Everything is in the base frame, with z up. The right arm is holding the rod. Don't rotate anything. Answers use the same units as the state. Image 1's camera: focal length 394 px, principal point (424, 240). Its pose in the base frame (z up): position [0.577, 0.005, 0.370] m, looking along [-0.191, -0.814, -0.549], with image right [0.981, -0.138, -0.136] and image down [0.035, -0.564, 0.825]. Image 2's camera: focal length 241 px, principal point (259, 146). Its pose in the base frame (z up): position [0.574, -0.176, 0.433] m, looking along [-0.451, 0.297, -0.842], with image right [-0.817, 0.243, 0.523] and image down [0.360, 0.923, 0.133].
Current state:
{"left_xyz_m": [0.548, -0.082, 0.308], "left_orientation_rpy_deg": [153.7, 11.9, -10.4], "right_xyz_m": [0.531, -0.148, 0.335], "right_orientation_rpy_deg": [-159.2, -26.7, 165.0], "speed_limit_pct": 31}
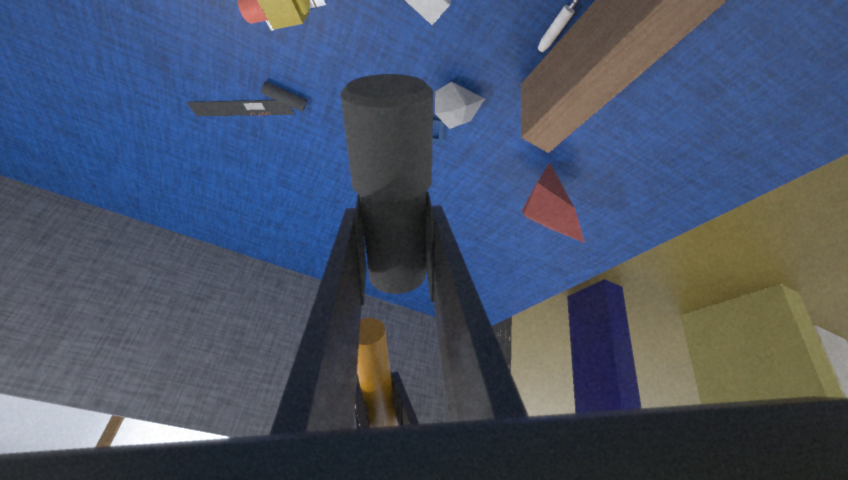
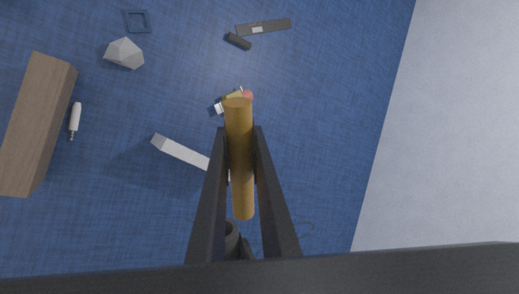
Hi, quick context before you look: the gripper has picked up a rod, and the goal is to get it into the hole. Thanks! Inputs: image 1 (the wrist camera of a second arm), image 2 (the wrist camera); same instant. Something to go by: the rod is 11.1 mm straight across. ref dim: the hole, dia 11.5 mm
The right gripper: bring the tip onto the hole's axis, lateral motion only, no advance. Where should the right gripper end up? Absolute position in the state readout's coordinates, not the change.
[0.539, -0.152, 0.326]

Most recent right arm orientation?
[-159.2, -26.7, 165.0]
